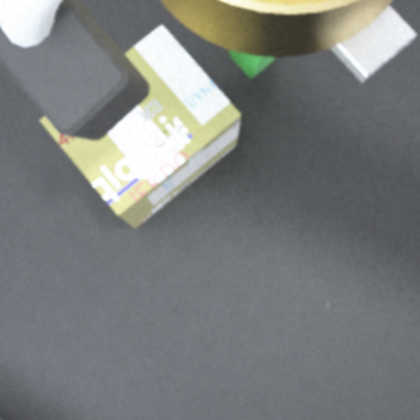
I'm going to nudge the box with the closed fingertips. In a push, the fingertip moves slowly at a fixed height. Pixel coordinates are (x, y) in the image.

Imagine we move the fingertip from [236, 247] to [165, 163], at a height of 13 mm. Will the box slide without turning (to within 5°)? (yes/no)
yes
